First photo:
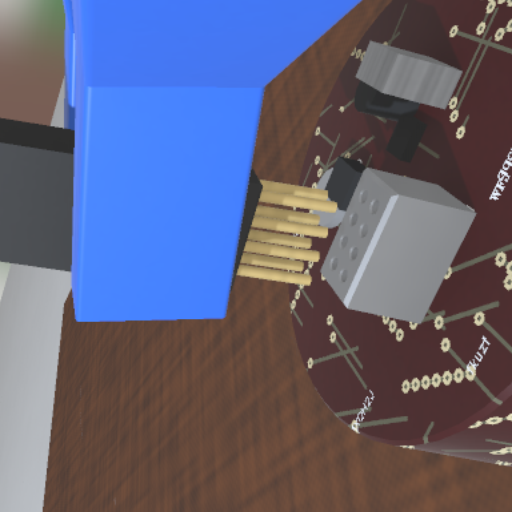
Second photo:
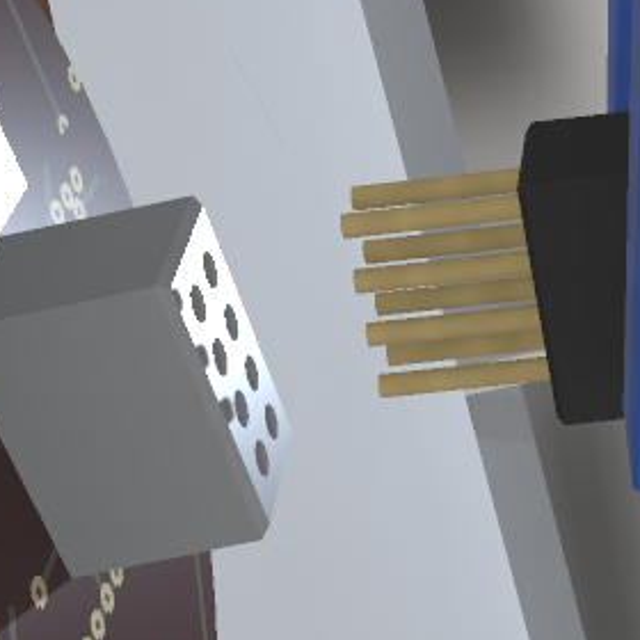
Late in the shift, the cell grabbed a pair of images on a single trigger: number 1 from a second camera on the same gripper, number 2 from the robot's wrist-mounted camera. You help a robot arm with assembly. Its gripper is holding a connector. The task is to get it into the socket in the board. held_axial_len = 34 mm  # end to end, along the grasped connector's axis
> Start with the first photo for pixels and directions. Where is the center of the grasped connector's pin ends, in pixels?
[317, 238]
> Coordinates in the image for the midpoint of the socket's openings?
[353, 236]
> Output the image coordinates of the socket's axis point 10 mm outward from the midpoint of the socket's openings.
[258, 214]
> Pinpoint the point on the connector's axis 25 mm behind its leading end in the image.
[50, 196]
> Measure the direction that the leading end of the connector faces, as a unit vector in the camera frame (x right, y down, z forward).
[0.98, 0.15, 0.09]
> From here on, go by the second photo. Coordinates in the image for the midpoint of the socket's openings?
[236, 365]
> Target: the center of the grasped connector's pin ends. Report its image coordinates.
[367, 293]
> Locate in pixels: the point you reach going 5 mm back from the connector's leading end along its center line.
[485, 280]
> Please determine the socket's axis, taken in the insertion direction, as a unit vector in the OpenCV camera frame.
[-0.98, 0.20, 0.05]
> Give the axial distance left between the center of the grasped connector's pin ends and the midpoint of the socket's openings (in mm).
5.1 mm
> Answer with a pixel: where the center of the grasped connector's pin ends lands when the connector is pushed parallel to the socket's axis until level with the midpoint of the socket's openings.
[248, 318]
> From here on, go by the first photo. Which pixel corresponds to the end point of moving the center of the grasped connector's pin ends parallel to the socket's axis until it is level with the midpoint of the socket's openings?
[367, 249]
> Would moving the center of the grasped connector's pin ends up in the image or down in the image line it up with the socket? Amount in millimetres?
up, 1.0 mm
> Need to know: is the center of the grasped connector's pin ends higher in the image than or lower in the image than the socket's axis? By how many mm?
lower, 1.0 mm
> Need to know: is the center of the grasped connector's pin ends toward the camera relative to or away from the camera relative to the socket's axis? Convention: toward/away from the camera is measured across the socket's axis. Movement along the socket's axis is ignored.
toward
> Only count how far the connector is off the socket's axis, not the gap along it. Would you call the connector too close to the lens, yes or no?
Yes
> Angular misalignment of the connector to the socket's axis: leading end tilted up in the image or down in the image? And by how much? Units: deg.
up, 4°
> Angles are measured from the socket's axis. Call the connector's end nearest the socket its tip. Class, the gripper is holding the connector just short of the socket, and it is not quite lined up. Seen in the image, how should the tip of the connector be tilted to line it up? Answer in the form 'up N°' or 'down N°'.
down 4°
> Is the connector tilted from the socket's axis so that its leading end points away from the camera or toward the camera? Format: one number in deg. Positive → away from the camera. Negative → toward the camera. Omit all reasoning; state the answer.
-4
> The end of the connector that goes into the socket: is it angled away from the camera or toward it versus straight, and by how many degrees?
Toward the camera, 4°
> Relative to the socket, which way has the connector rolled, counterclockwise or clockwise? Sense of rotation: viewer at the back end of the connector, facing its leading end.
clockwise
